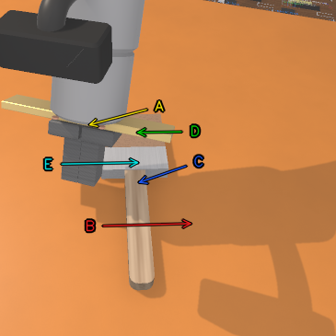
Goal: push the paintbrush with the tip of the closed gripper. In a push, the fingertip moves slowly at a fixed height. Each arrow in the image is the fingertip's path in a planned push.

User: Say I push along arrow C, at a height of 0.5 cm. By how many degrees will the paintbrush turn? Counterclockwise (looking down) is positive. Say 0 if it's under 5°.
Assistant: -17
